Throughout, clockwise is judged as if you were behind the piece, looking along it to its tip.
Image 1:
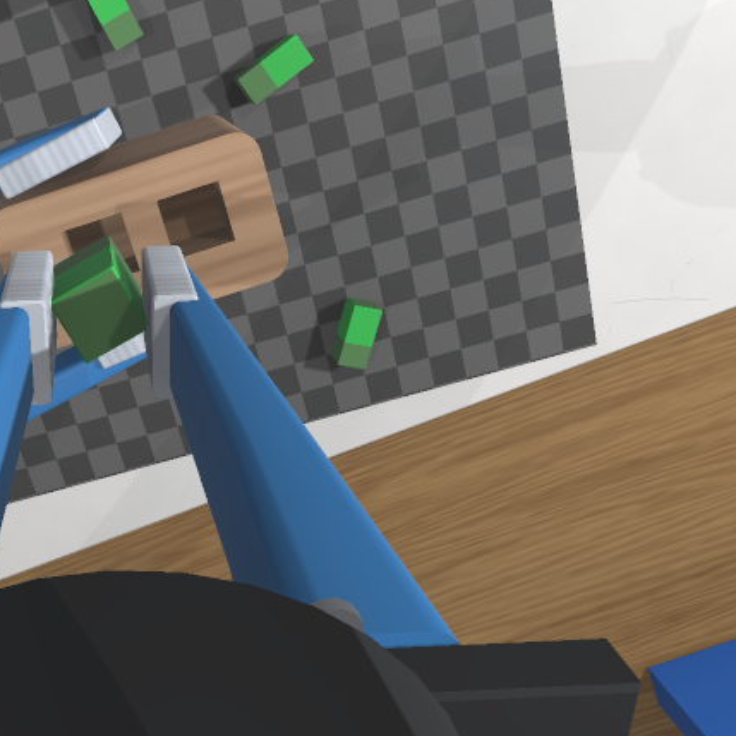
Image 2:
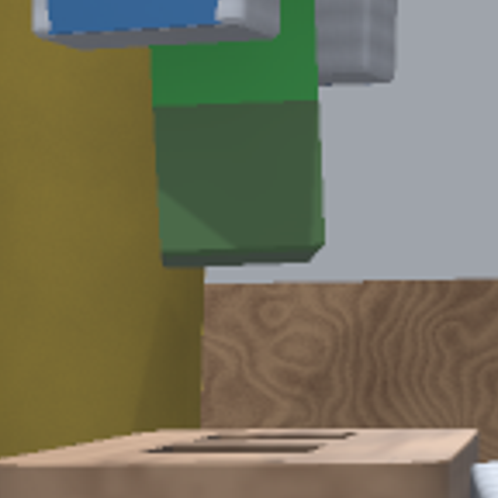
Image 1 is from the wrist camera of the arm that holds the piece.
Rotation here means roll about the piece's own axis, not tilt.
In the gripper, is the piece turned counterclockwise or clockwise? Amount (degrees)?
29 degrees counterclockwise
